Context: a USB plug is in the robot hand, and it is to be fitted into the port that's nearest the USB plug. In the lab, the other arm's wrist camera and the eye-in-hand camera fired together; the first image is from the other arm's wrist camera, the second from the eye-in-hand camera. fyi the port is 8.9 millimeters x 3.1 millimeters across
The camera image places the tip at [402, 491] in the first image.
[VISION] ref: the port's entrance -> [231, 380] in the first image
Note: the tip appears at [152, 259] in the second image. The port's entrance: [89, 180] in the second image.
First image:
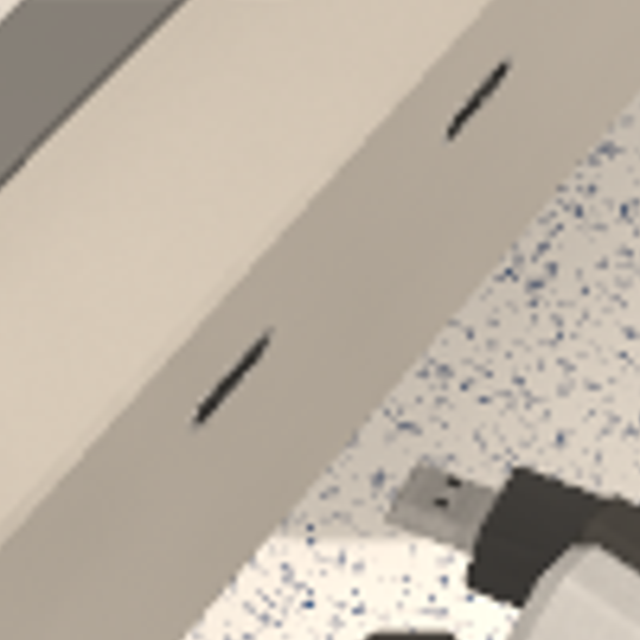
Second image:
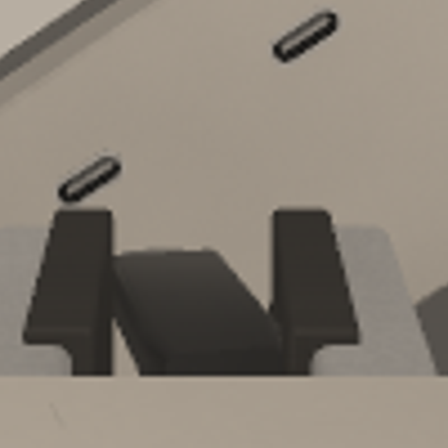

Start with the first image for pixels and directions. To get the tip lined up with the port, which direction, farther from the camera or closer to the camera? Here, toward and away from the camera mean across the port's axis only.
Closer

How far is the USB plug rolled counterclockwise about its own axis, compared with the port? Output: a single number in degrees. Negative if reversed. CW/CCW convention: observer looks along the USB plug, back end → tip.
-35

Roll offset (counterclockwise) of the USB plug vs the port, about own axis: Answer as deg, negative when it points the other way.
-35

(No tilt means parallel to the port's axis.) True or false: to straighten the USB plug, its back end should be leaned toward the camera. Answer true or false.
true

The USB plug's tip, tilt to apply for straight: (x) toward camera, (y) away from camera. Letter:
y
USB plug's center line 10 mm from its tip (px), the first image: [526, 537]
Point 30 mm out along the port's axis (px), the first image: [569, 609]
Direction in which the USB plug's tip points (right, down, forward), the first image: [-0.91, -0.34, 0.22]
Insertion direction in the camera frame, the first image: [-0.79, -0.54, 0.30]
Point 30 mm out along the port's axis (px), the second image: [67, 284]
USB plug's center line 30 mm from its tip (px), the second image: [203, 340]
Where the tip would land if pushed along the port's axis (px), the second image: [155, 215]
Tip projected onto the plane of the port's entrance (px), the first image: [262, 397]

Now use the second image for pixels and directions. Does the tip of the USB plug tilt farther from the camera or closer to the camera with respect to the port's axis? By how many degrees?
Farther, 11°

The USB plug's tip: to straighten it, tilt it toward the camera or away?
Toward, by 11°.
